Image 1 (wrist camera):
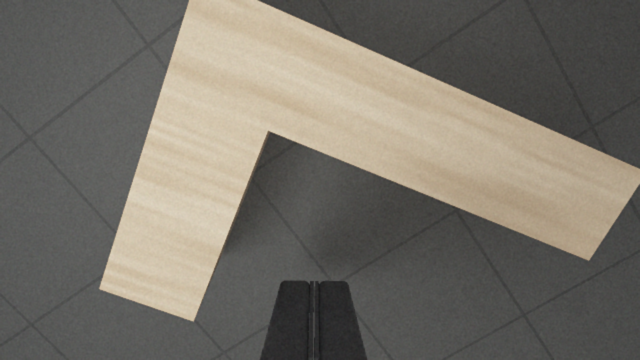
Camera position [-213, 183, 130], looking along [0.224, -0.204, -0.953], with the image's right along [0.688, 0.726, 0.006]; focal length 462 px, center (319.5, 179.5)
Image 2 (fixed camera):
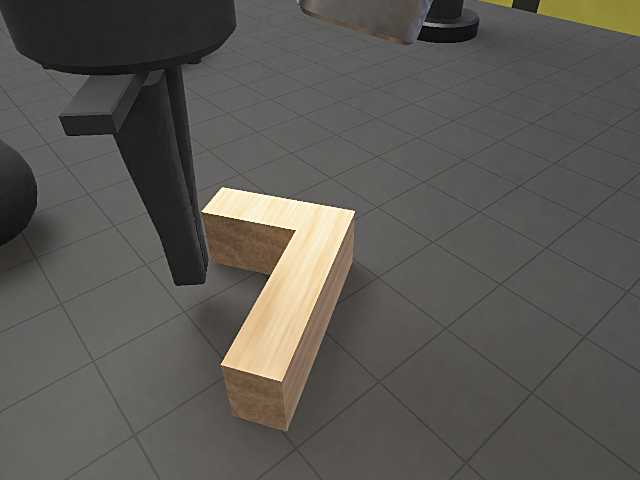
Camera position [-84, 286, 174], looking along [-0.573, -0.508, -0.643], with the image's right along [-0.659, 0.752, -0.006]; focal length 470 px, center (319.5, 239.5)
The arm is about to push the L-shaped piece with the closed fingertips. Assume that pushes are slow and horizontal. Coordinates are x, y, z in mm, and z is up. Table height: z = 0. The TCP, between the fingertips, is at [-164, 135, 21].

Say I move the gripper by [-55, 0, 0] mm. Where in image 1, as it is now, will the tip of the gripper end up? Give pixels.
[159, 159]

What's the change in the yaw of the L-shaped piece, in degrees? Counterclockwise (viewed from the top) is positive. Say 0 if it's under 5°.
-32

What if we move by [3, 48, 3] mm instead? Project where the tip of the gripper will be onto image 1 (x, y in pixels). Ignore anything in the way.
[462, 200]

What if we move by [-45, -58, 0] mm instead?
[49, 328]

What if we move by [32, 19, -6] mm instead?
[438, 322]
